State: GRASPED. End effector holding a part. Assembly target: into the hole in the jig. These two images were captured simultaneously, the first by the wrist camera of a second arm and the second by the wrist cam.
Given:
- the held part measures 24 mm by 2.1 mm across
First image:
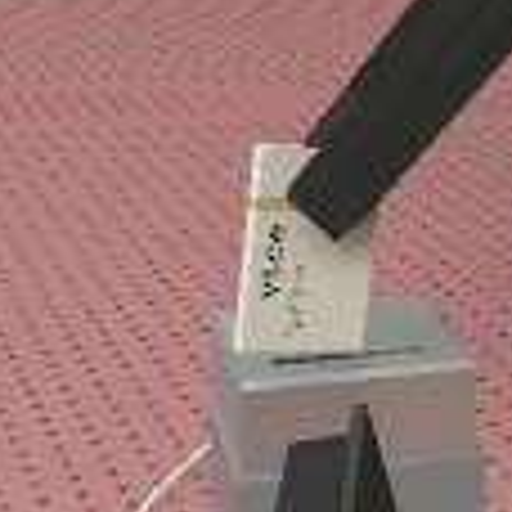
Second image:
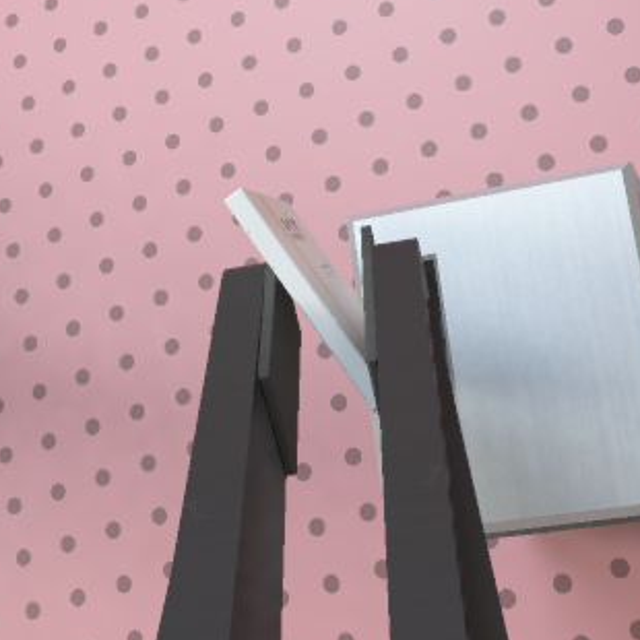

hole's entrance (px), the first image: (350,353)
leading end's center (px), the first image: (299,351)
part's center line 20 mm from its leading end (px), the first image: (312,225)
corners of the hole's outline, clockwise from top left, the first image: (272,357), (422,342), (426,349), (276,364)
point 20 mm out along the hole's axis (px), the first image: (347,236)
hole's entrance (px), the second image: (434,366)
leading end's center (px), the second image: (340,290)
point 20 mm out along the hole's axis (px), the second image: (386,353)
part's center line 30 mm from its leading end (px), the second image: (309,297)
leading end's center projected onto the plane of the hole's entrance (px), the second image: (352,295)
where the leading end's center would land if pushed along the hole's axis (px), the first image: (300,378)
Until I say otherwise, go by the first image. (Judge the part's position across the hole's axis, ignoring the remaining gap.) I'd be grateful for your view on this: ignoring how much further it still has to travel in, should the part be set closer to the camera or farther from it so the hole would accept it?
farther
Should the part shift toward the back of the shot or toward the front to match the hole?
Toward the back
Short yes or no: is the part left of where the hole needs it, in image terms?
Yes
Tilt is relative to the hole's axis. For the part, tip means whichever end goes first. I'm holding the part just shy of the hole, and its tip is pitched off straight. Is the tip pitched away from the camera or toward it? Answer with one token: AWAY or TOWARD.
TOWARD
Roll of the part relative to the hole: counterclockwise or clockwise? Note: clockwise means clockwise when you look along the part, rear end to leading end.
counterclockwise
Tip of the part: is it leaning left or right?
Left.
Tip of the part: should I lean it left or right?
Right.
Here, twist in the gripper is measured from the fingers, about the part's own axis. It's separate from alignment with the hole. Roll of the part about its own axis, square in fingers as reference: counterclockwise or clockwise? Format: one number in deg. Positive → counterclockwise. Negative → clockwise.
27
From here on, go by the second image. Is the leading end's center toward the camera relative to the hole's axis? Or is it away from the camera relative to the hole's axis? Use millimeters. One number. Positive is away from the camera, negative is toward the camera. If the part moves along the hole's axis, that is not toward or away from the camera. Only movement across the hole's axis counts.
12.3
